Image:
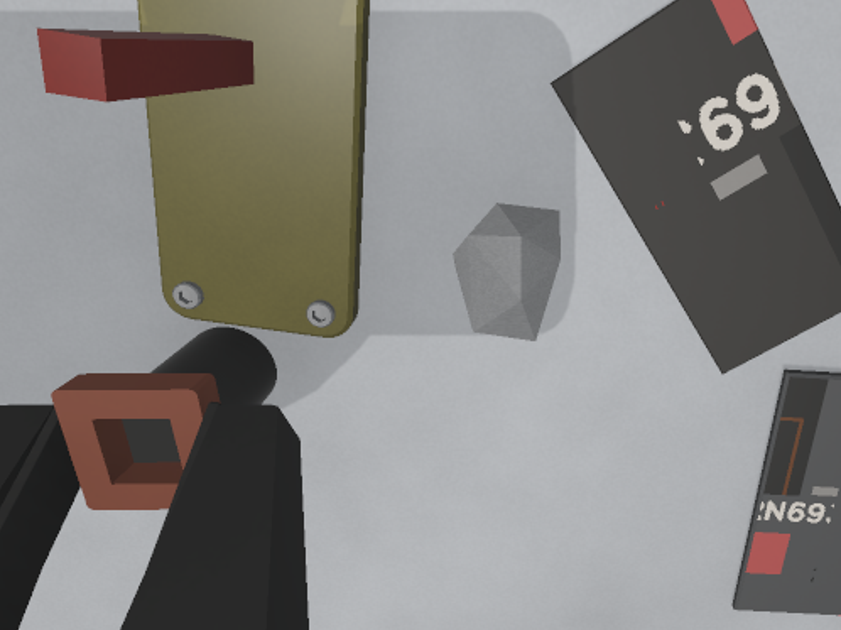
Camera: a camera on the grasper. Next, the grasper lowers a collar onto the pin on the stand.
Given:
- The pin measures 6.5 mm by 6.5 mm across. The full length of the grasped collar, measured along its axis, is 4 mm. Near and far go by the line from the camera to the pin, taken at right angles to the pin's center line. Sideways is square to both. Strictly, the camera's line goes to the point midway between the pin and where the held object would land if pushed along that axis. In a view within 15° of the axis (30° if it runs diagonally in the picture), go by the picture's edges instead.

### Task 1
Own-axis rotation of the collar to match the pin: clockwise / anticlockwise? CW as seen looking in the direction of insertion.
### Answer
Clockwise

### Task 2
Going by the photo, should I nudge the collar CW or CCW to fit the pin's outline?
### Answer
Nudge it 9° CW.
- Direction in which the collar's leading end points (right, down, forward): [-0.01, -0.38, 0.93]
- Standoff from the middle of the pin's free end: 14.8 mm

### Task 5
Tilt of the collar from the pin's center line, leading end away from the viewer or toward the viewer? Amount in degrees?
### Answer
1 degree away
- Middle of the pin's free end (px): (72, 65)
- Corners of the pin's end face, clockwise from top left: (36, 28), (100, 38), (106, 102), (45, 92)
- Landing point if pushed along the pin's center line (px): (225, 370)
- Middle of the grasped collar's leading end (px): (161, 431)
